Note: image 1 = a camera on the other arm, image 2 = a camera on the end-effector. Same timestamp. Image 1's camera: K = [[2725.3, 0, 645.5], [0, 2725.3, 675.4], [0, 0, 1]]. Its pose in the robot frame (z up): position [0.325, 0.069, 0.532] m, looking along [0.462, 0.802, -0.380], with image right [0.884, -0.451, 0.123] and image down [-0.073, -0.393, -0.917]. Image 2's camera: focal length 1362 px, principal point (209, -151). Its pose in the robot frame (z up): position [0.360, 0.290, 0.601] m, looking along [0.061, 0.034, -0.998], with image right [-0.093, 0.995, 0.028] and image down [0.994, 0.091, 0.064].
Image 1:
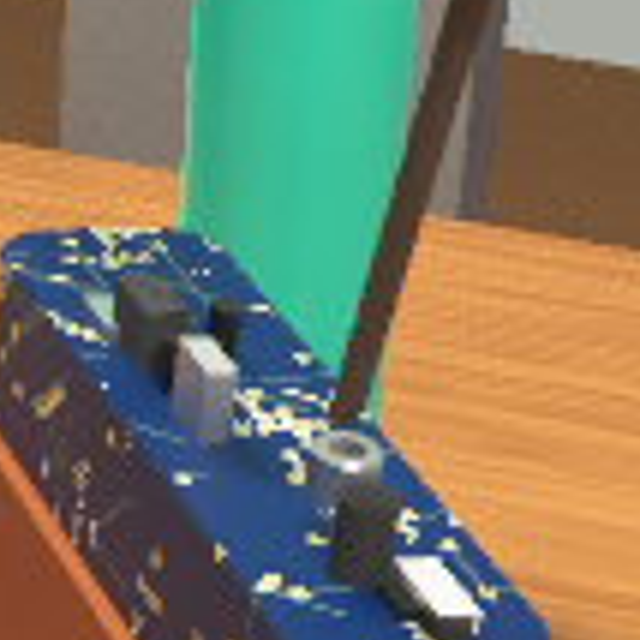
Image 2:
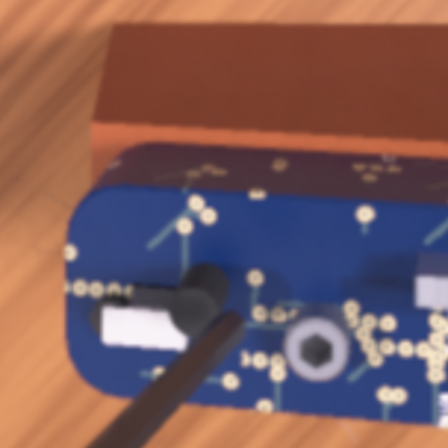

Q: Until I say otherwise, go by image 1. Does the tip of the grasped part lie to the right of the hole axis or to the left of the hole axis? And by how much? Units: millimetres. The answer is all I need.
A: 1.0 mm left
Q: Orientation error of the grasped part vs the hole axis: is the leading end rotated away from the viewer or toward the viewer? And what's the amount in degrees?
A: 11 deg away
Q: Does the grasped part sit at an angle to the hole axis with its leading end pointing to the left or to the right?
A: Left
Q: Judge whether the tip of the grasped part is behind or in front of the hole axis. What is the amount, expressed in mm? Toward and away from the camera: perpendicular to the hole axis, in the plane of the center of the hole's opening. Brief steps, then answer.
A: Image 1: leading end at (343, 418), hole at (347, 447)
Image 2: leading end at (232, 324), hole at (316, 351)
Let g be the gap along the axis, d the offset away from image 1's camera, and s the offset to the right in image 1
s ≈ -1.0 mm
In image 1 it looks 2.7 mm out along the axis: 0.88 g + 0.47 d = 2.7
In image 2 it looks -9.7 mm across the axis (right is positive): 0.94 d - 0.33 s = -9.7
Solving: g = 8.8 mm, d = -10.7 mm
Answer: 10.7 mm in front
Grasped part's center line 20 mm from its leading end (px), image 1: (393, 253)
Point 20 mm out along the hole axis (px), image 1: (381, 269)
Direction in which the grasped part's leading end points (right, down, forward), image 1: [-0.30, 0.69, 0.66]
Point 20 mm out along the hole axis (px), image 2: (299, 432)
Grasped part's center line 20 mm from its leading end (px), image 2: (163, 397)
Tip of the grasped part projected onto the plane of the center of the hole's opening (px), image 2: (243, 295)
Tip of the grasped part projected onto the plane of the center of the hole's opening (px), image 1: (328, 495)
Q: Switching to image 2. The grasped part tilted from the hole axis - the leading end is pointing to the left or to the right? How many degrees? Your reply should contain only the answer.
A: 12 deg right
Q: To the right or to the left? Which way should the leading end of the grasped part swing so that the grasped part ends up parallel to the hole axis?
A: Left
